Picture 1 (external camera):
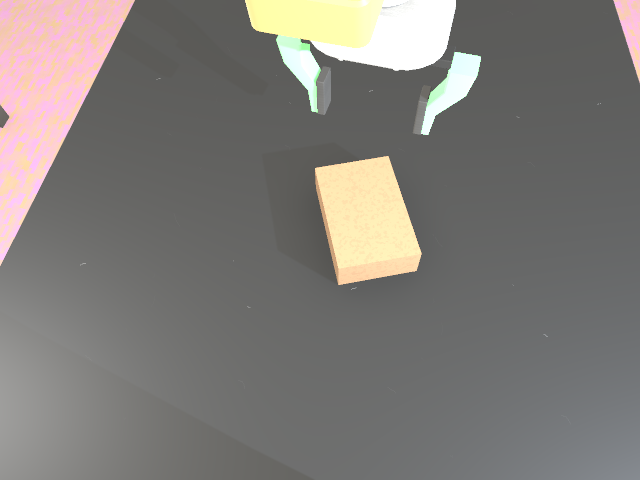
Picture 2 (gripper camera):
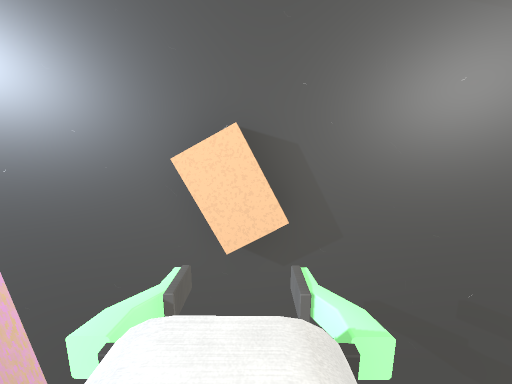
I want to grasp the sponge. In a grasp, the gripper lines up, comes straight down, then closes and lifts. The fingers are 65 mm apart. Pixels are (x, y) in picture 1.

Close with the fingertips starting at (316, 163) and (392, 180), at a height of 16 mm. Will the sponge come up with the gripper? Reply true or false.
false
